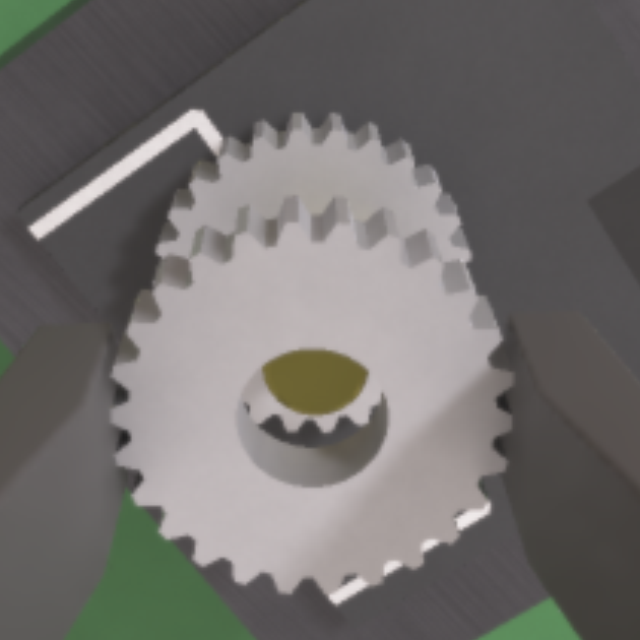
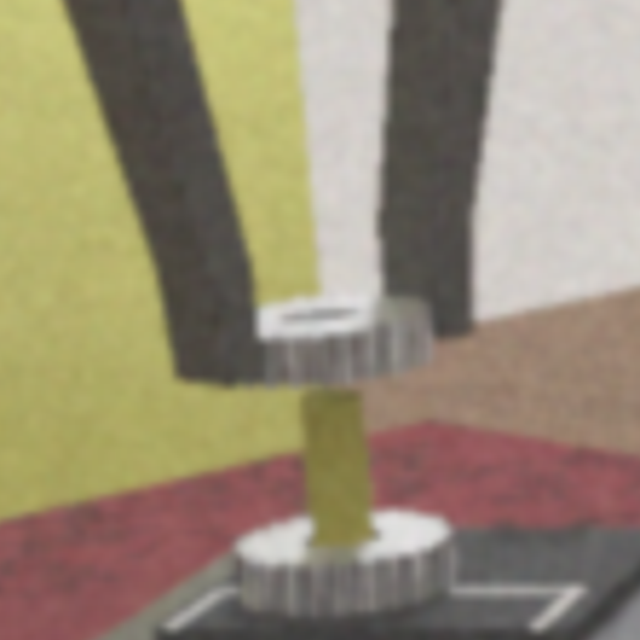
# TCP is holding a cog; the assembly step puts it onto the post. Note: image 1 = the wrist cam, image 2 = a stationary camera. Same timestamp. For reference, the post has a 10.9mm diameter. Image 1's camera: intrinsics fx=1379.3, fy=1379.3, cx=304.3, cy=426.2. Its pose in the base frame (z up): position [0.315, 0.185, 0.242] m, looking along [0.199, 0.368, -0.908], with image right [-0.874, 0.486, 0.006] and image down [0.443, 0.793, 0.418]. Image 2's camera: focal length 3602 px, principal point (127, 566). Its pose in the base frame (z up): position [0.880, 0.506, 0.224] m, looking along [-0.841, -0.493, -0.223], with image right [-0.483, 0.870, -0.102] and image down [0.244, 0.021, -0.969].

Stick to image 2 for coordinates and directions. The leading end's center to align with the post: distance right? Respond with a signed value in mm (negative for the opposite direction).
0.7

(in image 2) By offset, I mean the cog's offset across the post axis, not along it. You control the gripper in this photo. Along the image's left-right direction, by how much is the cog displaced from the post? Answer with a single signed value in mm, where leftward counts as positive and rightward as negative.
+0.7 mm
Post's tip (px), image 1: (315, 370)
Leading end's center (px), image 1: (311, 382)
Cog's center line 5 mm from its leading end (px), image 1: (312, 403)
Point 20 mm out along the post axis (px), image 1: (318, 456)
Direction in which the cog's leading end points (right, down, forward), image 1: [-0.01, -0.42, 0.91]
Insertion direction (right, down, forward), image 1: [-0.01, -0.42, 0.91]
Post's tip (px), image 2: (330, 392)
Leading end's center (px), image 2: (323, 366)
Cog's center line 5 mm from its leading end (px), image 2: (321, 337)
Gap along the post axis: 4.4 mm
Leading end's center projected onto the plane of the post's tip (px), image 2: (326, 392)
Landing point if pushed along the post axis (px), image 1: (310, 365)
